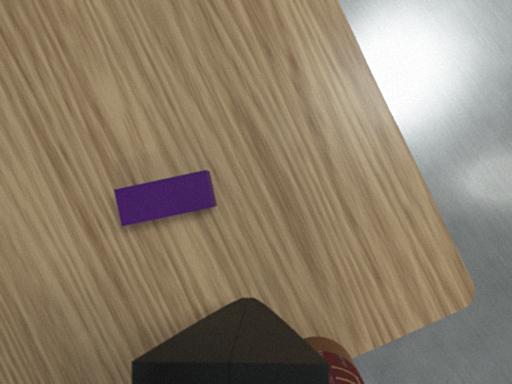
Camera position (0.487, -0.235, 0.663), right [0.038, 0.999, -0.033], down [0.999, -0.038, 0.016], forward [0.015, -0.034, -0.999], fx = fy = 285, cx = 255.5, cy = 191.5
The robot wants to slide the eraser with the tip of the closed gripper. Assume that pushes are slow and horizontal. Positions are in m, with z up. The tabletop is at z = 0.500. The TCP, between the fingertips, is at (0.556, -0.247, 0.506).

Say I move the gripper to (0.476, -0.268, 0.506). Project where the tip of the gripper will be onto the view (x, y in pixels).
(204, 169)

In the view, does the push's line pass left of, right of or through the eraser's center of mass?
Right of it

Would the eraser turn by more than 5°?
Yes

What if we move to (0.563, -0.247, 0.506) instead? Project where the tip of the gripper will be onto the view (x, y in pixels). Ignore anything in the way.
(248, 323)

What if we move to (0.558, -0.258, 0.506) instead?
(230, 315)
